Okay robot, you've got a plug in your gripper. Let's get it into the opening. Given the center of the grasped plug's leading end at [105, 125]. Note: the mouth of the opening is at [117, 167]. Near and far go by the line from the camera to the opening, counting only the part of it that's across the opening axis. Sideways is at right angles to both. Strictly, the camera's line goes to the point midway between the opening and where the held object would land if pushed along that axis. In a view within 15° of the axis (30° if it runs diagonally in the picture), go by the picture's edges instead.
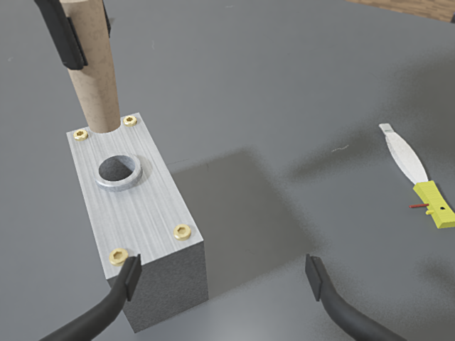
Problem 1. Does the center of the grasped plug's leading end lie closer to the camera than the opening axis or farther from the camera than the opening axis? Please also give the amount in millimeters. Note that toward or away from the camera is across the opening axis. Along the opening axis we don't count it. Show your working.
Tip at [105, 125], opening at [117, 167]
Gap along the axis ≈ 19.1 mm
Pushed straight in, it lands at [117, 162]
Its miss has a component of 4.6 px farther from the camera
Scale that way ≈ 1.79 px/mm
Offset = 4.6 / 1.79 = 2.6 mm
Final answer: farther, 2.6 mm
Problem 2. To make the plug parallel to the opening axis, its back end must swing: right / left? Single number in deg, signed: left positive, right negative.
3
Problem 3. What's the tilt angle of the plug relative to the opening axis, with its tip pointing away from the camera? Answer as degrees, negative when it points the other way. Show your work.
If it were straight, the plug would be seen about 53° from end-on
It's seen about 60° from end-on
Its back end leans 60 - 53 = 7° farther from the camera, so its tip points closer to the camera
Final answer: -7
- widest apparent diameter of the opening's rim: 38 px
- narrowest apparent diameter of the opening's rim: 25 px
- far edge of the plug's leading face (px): [102, 117]
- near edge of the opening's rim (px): [121, 180]
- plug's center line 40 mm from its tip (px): [75, 3]
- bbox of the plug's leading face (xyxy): [89, 117, 120, 133]
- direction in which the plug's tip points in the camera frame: [0.00, 0.77, 0.63]
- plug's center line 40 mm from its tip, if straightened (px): [69, 11]
